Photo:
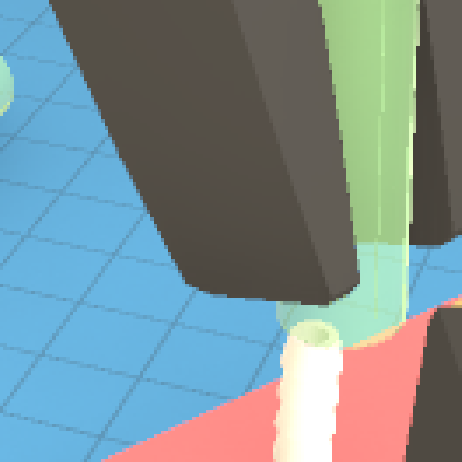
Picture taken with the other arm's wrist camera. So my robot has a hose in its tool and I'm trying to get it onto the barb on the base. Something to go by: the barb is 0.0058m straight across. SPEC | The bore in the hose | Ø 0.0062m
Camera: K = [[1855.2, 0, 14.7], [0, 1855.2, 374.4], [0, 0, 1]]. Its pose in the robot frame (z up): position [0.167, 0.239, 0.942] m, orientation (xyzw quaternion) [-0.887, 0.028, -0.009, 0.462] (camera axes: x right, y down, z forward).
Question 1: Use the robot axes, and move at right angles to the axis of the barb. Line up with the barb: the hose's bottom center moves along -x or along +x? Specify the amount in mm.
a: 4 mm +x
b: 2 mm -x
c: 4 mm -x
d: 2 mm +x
b
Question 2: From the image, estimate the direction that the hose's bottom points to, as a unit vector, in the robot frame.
[0.07, -0.02, -1.00]
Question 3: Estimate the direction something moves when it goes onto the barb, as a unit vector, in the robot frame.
[0.00, 0.00, -1.00]
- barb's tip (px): [314, 333]
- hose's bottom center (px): [341, 315]
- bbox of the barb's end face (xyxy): [290, 320, 339, 347]
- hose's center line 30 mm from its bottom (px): [346, 5]
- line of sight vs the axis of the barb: 57°
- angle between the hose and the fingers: 19°
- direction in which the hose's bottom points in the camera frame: [0.09, 0.82, 0.56]
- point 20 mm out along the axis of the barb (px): [334, 139]
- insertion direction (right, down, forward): [0.01, 0.82, 0.57]
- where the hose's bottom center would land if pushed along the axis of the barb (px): [338, 343]
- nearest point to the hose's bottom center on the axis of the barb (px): [317, 306]
